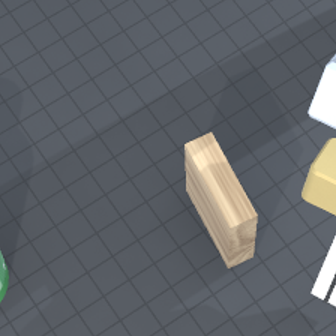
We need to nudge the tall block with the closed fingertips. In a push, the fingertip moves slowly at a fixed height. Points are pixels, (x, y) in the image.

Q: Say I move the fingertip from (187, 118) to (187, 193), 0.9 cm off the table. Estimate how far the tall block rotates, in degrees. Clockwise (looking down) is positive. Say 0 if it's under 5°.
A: -18
